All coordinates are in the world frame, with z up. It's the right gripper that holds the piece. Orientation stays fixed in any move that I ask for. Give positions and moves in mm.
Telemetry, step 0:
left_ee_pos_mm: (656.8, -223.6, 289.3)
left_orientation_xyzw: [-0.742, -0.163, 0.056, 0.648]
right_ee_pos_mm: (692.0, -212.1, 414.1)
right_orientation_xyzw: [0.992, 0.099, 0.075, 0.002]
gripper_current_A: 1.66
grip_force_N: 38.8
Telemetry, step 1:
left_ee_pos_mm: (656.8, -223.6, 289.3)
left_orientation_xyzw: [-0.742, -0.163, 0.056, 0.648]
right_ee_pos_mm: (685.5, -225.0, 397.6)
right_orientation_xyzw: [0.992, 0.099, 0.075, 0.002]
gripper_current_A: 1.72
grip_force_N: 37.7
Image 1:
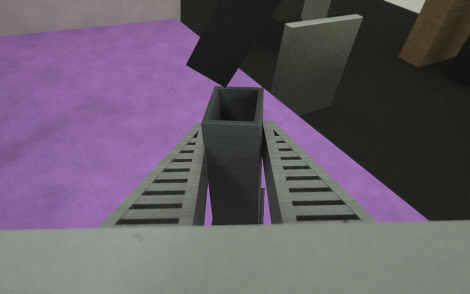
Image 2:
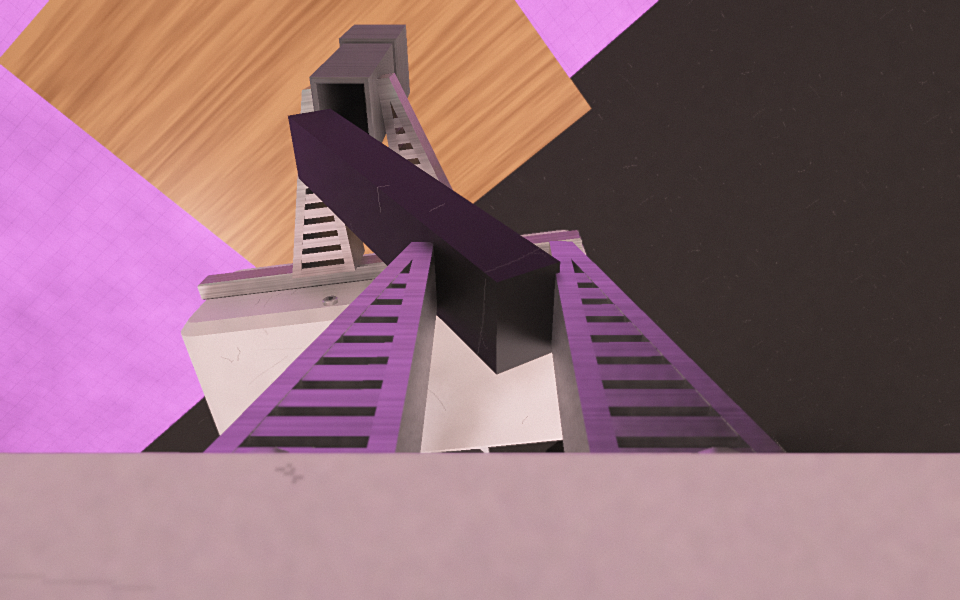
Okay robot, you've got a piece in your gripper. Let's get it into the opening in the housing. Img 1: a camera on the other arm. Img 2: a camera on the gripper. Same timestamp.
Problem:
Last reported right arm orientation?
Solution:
[0.992, 0.099, 0.075, 0.002]
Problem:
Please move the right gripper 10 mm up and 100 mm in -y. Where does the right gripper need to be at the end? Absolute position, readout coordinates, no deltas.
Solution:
(685.5, -325.0, 407.6)
